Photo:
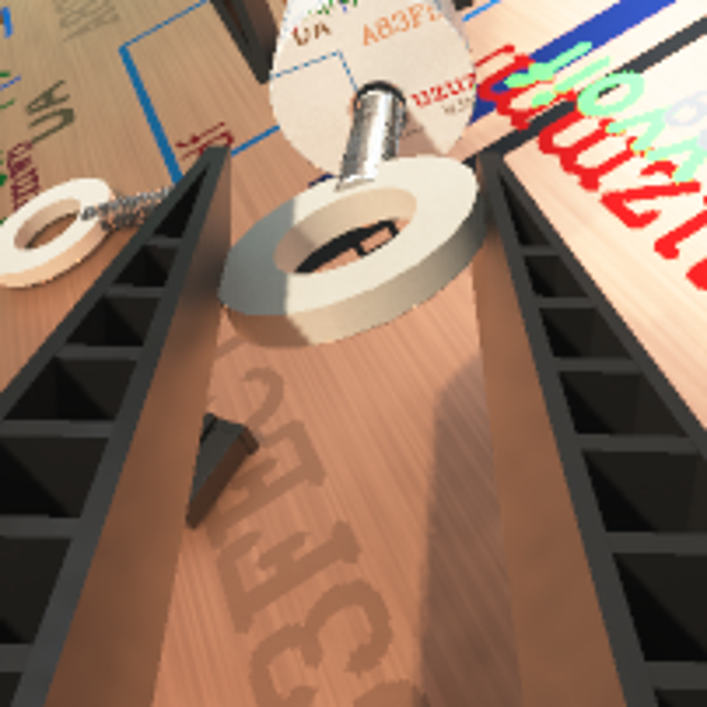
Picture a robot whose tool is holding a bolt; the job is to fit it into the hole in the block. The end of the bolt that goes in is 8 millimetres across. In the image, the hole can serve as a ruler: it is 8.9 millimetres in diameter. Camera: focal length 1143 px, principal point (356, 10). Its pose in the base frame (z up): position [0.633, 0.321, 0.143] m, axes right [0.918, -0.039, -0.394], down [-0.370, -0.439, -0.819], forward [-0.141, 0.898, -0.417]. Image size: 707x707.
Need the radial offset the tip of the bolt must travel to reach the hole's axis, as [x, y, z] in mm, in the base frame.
[0.1, 0.0, 0.0]
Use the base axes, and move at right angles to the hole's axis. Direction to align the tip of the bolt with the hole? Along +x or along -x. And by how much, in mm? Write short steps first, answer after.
Move right ≈ 0.0 mm, along [0.93, -0.05, -0.37]
Move farther from the camera ≈ 0.0 mm, along [-0.37, -0.13, -0.92]
x: 0.0 × 0.93 + 0.0 × -0.37 = 0.0 mm
So: 0.0 mm
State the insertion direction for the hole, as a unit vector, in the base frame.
[0.00, 0.99, -0.13]
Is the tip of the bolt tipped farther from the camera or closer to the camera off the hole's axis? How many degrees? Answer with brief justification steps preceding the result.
Tip at (379, 111)
50 mm back along its center line: (346, 268)
If it were straight, that would be at (383, 278)
The difference has a component of 9.3 px closer to the camera
At about 7.18 px/mm, that's 9.3 / 7.18 = 1.3 mm
Its tail end leans asin(1.3 / 50) = 1° that way, so its tip points farther from the camera
So: 1° farther
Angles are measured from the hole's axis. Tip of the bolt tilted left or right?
Right
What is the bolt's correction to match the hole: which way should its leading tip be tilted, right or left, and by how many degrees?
Left, 5 degrees
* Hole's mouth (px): (380, 109)
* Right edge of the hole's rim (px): (407, 109)
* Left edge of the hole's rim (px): (352, 110)
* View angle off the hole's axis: 24°
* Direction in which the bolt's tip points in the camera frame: [0.10, -0.30, 0.95]
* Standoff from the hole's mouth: 0.5 mm
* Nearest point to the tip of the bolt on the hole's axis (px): (380, 111)
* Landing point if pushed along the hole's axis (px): (379, 110)
